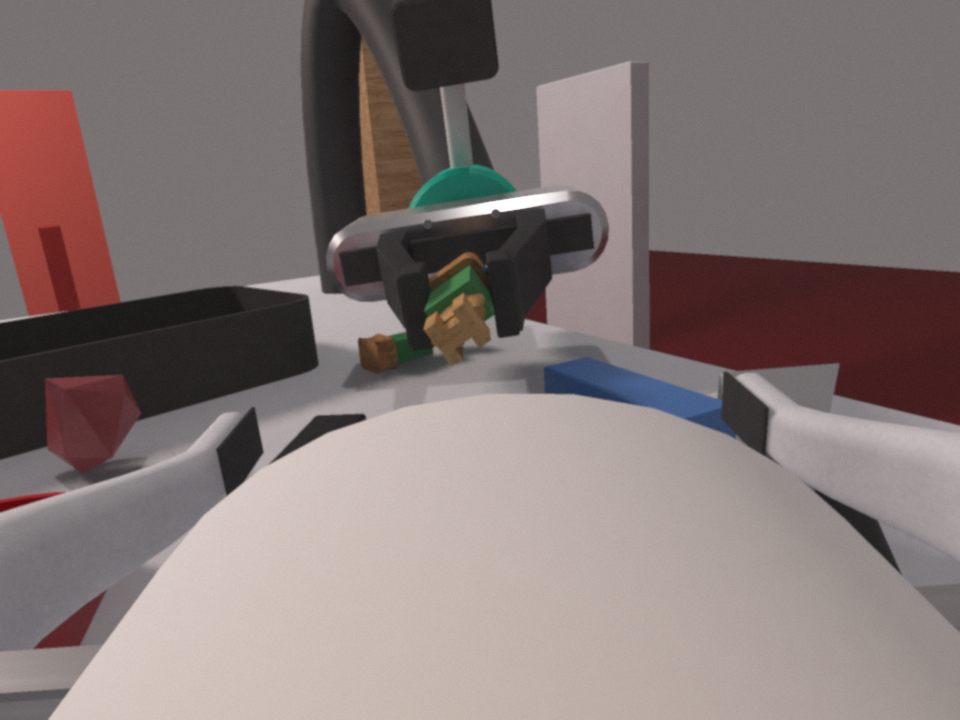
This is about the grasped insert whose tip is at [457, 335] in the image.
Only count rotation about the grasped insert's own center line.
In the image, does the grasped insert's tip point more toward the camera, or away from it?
toward
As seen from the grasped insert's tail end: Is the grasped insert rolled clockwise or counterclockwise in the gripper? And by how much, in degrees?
clockwise, 26 deg
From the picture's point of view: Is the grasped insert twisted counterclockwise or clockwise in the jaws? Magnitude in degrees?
counterclockwise, 26 deg
